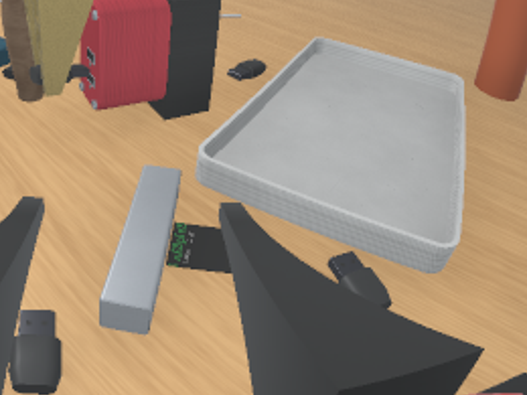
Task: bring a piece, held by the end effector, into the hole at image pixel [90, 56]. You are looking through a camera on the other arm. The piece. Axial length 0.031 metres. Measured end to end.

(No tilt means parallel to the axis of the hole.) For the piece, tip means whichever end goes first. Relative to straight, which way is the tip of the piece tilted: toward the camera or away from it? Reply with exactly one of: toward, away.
away
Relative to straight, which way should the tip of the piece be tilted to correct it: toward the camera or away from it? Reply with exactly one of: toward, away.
toward
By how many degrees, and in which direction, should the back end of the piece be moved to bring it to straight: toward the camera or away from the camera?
9°, away from the camera
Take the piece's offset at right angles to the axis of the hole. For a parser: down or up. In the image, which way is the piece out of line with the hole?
down
